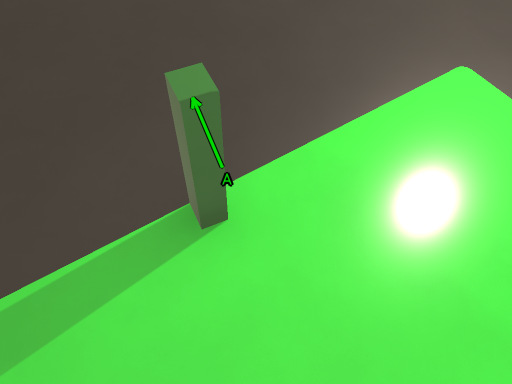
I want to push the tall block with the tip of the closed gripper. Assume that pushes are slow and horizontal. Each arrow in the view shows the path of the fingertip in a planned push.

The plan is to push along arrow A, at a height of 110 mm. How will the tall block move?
It starts to tip over.
